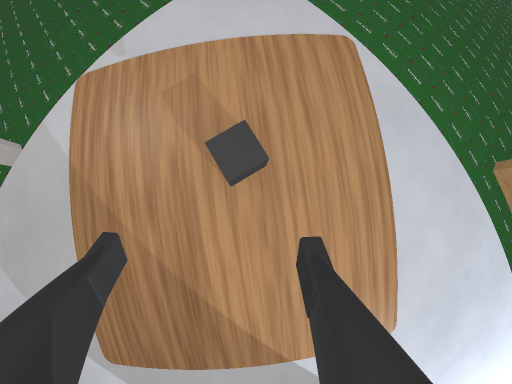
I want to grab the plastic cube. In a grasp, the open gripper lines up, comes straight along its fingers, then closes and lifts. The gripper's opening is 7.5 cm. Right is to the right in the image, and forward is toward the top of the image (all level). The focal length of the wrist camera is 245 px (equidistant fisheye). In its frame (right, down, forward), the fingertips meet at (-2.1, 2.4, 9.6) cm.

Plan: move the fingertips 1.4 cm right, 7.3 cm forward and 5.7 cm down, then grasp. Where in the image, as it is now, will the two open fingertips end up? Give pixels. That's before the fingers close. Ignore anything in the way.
(188, 124) and (299, 124)

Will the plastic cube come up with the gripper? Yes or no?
No

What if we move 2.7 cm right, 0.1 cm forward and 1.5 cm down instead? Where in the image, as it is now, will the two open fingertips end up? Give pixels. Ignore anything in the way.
(189, 243) and (344, 242)

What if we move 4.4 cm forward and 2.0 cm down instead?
(143, 157) and (288, 156)

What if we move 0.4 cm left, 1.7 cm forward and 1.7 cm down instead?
(131, 208) and (281, 210)

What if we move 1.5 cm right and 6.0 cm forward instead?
(158, 112) and (327, 112)

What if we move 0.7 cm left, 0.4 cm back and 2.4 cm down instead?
(134, 246) and (275, 250)

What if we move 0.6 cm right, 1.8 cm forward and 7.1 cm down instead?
(179, 207) and (286, 208)

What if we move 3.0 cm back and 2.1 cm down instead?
(146, 296) and (287, 301)

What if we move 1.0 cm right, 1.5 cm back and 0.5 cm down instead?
(150, 278) and (317, 281)
